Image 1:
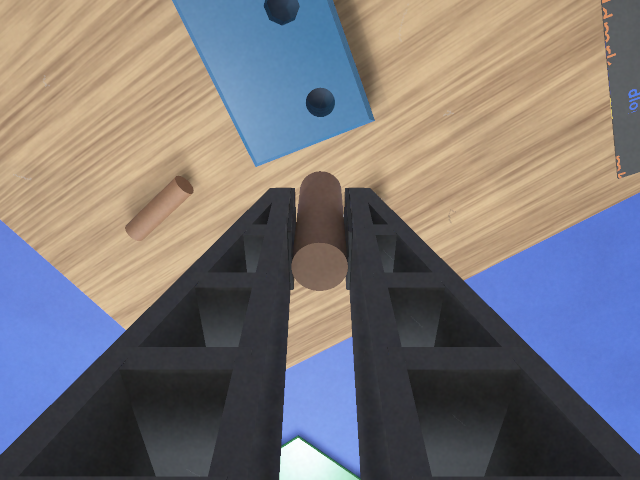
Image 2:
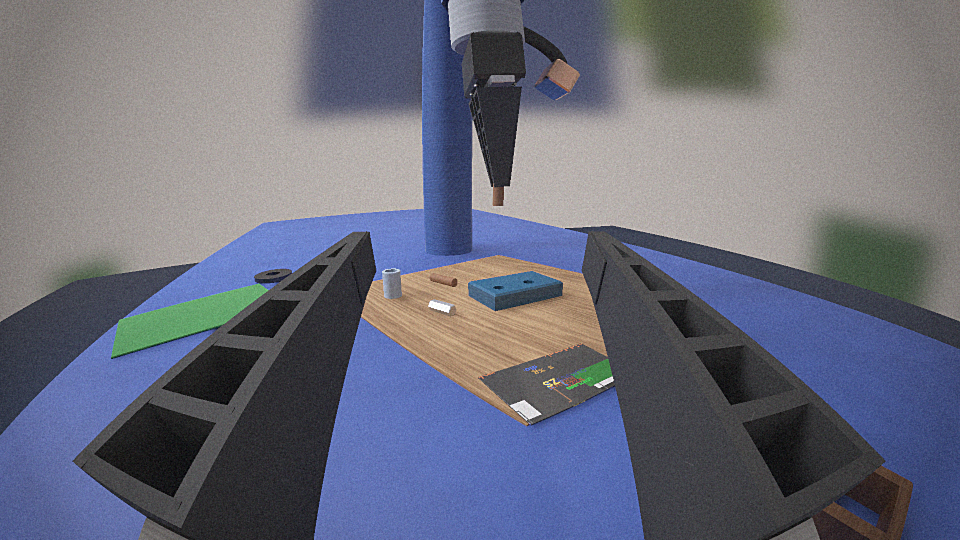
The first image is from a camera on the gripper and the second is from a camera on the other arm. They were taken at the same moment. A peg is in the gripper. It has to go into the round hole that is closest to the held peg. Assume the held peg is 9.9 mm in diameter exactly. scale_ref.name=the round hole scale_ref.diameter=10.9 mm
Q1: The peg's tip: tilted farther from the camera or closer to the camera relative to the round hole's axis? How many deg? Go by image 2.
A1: 1° closer
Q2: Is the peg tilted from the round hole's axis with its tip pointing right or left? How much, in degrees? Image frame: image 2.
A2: 2° left
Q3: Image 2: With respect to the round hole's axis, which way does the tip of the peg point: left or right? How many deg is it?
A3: 2° left
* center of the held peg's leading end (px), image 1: (320, 190)
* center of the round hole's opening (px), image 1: (320, 102)
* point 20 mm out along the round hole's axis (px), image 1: (320, 118)
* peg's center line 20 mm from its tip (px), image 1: (320, 228)
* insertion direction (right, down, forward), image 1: [0.00, -0.51, 0.86]
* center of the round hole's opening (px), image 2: (498, 287)
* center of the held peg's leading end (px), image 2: (498, 205)
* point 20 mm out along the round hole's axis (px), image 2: (499, 266)
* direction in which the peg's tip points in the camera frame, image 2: [-0.03, 0.97, 0.24]
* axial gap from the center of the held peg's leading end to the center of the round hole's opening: 76.0 mm
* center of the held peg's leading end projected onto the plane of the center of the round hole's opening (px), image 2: (497, 287)
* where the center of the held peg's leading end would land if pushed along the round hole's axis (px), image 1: (320, 105)
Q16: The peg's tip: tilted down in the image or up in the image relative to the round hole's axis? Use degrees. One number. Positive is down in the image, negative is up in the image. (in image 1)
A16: 2
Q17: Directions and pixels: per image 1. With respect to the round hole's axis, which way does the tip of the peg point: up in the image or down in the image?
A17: down
